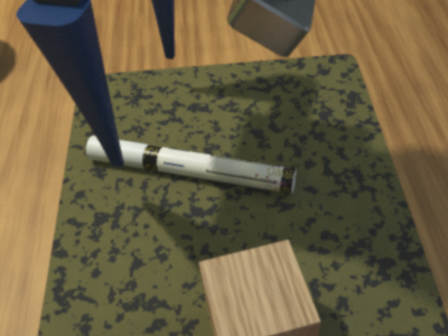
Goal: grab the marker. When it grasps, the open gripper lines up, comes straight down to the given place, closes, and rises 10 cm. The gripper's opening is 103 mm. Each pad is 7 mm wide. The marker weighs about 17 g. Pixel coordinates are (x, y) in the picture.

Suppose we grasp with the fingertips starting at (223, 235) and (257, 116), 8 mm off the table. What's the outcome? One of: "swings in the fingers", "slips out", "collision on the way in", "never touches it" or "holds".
holds
